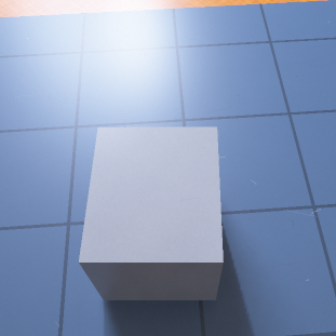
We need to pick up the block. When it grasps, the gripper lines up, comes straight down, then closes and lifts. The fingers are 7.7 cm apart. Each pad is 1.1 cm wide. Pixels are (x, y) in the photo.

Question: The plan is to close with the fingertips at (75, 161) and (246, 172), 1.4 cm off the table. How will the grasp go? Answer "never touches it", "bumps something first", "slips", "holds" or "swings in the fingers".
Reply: holds
